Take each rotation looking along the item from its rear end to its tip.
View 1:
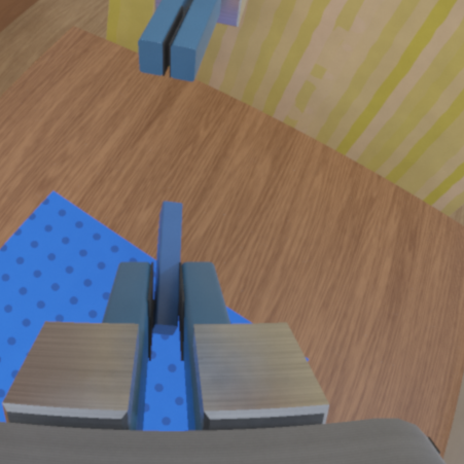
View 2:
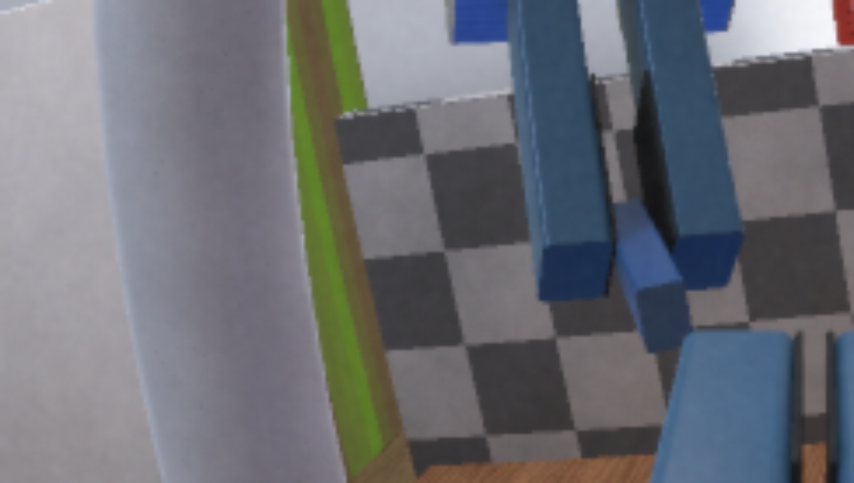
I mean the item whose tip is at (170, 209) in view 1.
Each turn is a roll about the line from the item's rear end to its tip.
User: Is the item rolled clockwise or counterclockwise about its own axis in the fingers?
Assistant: clockwise
